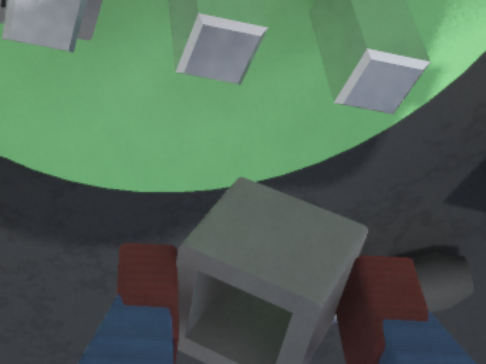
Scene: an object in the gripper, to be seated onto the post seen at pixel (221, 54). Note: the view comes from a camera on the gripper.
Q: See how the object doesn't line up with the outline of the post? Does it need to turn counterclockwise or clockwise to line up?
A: clockwise
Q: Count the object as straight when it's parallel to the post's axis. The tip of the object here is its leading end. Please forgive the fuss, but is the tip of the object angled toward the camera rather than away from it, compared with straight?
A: No
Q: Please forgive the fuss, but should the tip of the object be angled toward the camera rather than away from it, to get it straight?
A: Yes
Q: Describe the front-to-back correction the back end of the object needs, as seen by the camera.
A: Leaning away from the camera
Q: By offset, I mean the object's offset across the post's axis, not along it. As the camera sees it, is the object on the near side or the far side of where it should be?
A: the far side
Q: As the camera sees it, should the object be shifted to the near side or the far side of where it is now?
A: the near side
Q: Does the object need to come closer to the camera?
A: Yes.
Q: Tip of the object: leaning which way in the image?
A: Right
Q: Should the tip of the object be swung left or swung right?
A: It should be swung left.
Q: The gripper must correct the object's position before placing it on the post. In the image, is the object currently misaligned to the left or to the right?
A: To the right
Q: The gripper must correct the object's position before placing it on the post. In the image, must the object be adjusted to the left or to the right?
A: To the left
